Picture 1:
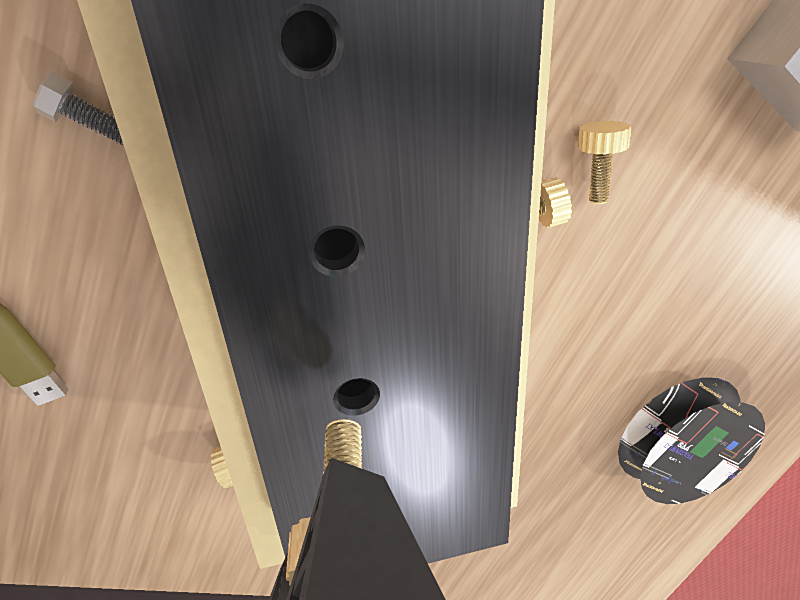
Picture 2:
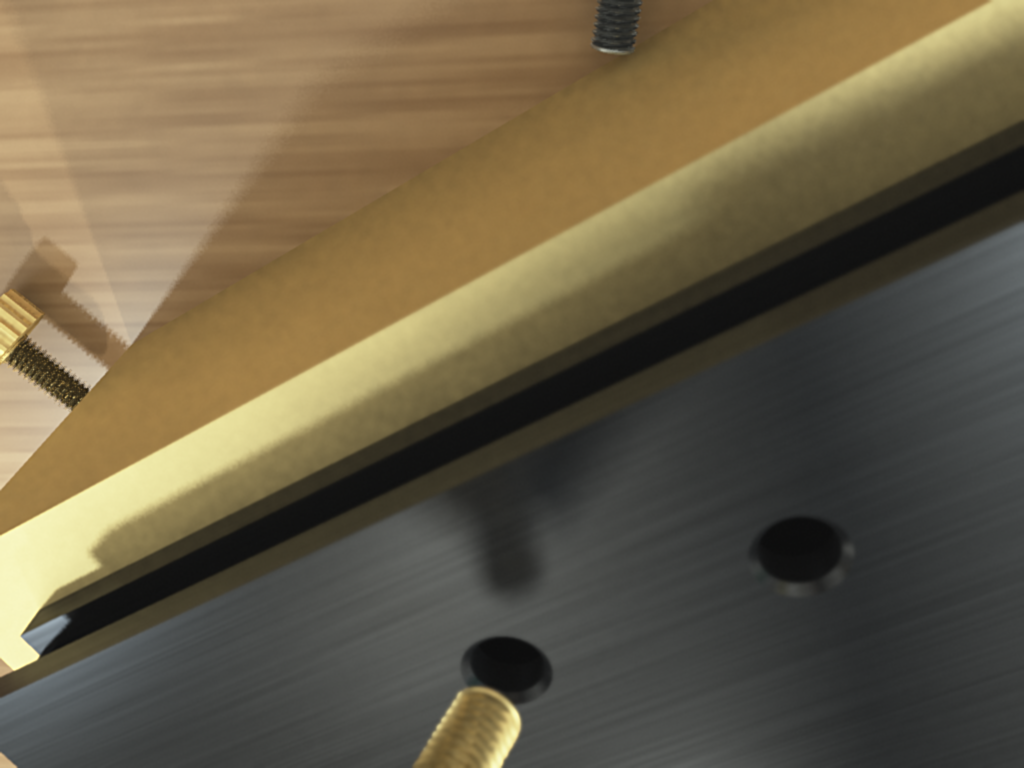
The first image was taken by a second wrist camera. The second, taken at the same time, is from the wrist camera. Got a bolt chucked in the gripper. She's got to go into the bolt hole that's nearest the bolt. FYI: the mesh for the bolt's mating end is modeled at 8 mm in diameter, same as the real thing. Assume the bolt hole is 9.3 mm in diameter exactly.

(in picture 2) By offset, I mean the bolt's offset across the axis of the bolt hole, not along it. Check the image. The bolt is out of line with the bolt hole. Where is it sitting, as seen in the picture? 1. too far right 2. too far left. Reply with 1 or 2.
2
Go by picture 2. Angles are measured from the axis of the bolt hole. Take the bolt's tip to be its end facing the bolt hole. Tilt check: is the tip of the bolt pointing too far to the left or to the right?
right
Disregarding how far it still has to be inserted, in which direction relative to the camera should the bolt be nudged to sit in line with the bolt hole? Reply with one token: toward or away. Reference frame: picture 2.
away
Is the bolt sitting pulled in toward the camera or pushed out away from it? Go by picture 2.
Pulled in toward the camera, 5.0 mm.
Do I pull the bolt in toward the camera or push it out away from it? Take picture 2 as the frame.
Push it out away from the camera, 5.0 mm.
